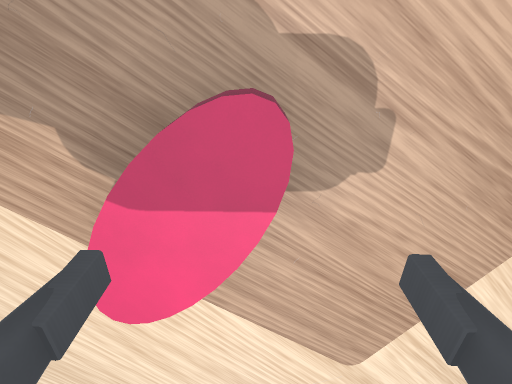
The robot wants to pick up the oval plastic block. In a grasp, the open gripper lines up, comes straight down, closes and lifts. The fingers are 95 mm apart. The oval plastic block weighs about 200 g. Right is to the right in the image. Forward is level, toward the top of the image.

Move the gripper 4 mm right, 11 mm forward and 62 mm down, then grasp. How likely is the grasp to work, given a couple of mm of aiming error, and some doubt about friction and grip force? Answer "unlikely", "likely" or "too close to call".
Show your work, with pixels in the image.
Open fingertips: (169, 163) and (357, 165)
Their height above the table: 14 mm
Way in: a finger hits the oval plastic block at (149, 157).
Answer: unlikely

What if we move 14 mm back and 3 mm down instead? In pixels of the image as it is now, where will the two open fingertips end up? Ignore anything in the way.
(122, 290) and (388, 293)
